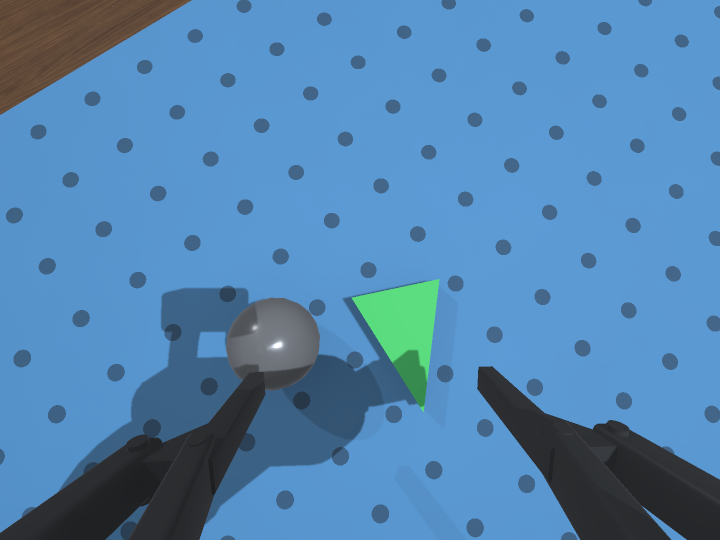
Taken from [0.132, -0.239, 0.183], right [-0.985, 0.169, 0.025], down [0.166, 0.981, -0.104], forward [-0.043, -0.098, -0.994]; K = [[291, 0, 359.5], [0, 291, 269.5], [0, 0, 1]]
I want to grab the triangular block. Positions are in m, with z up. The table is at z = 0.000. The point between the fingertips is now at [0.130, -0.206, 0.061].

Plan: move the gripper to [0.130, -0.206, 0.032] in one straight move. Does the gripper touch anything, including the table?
Yes.

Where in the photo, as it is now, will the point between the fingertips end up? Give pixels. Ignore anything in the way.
[368, 365]

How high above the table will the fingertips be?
0.032 m

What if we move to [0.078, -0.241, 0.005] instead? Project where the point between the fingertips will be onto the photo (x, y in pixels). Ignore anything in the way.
[438, 282]

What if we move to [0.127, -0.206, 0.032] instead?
[373, 363]

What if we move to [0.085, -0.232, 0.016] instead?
[436, 297]

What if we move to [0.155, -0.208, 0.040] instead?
[316, 371]

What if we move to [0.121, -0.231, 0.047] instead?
[378, 313]

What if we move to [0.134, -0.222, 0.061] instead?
[354, 340]

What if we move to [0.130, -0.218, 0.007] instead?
[362, 335]
